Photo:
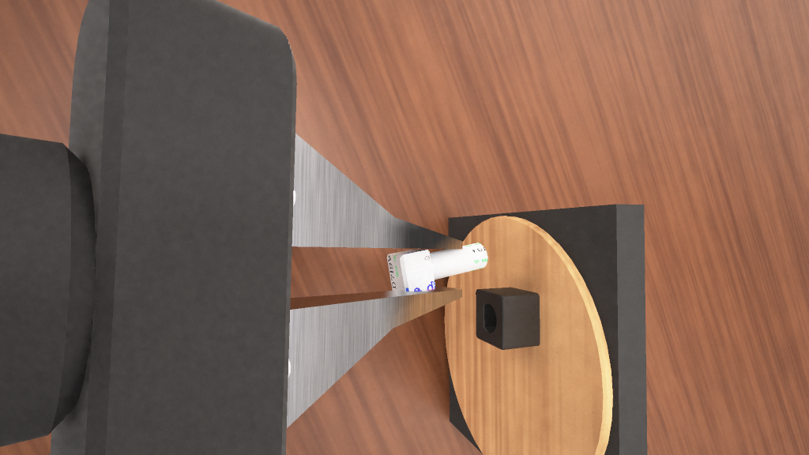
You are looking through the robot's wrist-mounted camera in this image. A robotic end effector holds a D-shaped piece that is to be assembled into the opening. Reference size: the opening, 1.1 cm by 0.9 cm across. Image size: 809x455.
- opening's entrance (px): [488, 318]
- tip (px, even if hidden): [481, 255]
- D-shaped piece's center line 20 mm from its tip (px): [434, 265]
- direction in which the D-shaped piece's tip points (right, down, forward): [0.90, -0.16, 0.40]
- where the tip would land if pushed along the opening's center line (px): [494, 254]
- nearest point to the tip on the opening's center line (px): [475, 319]

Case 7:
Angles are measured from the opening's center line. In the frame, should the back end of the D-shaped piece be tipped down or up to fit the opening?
up

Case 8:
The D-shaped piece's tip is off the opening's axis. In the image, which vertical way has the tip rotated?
Up

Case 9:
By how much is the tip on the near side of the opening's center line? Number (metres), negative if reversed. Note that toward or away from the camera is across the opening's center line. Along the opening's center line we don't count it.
0.0084

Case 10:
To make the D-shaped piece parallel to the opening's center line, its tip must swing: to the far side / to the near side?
near side

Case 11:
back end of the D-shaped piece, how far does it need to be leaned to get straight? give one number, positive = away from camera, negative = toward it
+3°
